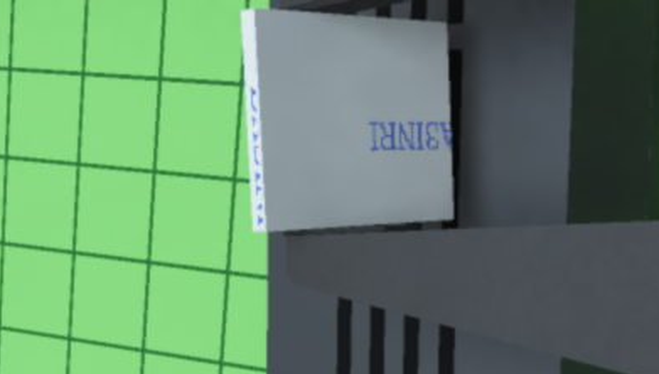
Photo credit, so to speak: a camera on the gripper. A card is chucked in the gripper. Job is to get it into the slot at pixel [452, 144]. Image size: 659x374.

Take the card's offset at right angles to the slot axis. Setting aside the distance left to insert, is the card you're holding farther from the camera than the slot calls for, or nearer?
Nearer

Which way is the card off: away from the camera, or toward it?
toward

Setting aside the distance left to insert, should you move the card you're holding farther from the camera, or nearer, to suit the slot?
Farther

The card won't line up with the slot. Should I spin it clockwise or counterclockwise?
Spin it 3° clockwise.

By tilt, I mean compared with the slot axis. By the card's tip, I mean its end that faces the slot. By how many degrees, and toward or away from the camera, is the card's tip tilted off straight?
8 degrees, toward the camera.

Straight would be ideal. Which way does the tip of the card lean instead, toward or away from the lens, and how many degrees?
Toward the lens, 8°

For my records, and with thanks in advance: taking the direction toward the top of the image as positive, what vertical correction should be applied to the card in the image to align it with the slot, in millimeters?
-2.7 mm

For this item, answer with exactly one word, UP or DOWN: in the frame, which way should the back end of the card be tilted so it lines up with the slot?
UP
